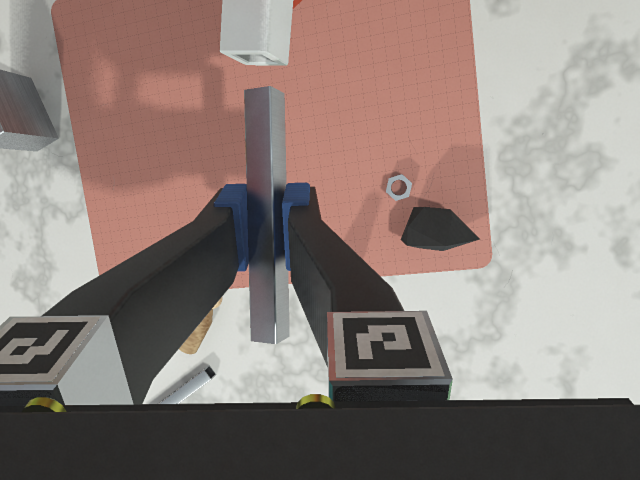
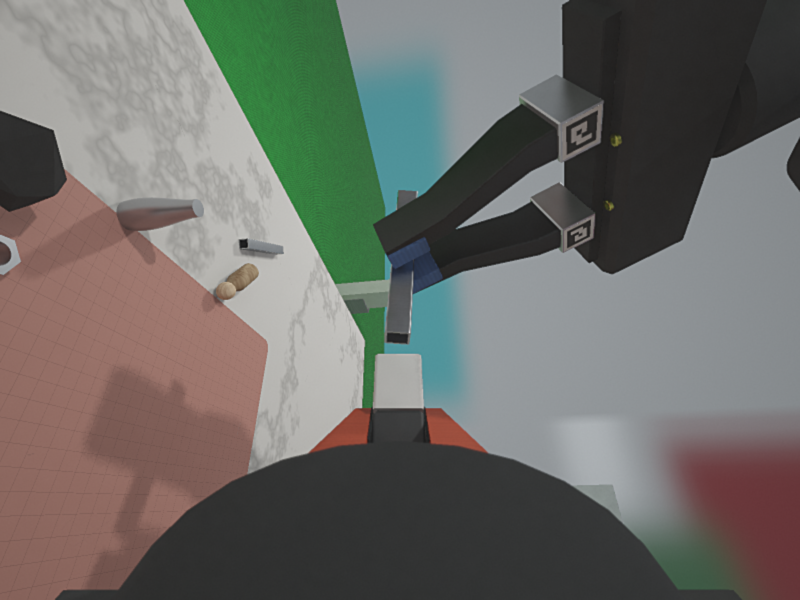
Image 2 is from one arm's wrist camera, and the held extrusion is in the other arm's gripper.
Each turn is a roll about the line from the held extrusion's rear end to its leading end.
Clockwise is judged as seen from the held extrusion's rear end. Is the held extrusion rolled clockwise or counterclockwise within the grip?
Counterclockwise
